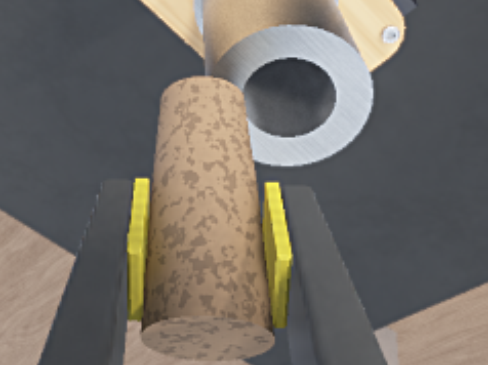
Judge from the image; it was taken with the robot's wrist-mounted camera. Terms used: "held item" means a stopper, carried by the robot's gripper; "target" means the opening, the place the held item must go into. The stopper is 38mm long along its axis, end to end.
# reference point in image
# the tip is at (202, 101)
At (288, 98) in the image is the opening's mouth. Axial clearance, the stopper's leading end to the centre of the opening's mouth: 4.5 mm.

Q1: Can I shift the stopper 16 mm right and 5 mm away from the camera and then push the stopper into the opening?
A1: No. Tilt the stopper's back end 3.1 deg right and 21.2 deg toward the camera, pivoting on its tip. Then make that move, and guide it straight in.
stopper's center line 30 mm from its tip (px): (206, 278)
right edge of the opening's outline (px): (336, 93)
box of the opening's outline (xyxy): [241, 57, 336, 137]
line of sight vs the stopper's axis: 55.9 deg
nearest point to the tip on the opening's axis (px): (292, 112)
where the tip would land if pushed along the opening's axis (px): (202, 87)
